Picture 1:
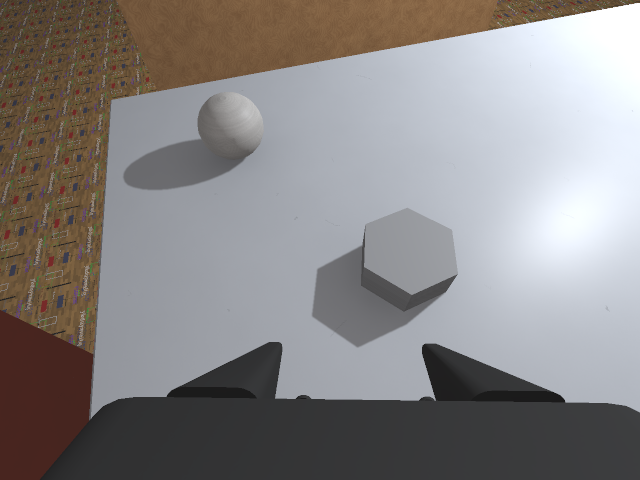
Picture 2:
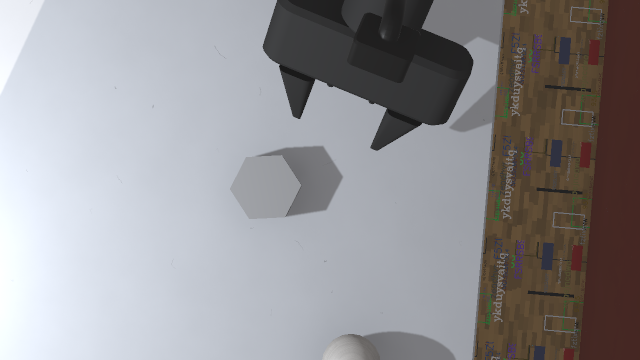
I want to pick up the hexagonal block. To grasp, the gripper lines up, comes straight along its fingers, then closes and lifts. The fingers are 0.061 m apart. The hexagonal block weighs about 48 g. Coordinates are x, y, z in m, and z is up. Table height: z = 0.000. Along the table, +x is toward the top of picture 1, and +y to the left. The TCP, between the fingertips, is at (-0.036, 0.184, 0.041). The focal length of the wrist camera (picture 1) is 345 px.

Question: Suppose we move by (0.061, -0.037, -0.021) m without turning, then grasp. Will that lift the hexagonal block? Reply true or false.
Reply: true

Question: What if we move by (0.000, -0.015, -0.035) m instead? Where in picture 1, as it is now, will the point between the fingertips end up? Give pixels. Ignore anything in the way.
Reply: (376, 367)

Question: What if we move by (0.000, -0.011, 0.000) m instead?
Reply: (376, 348)

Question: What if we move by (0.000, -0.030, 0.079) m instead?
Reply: (490, 256)

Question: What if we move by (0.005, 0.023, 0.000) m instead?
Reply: (299, 338)
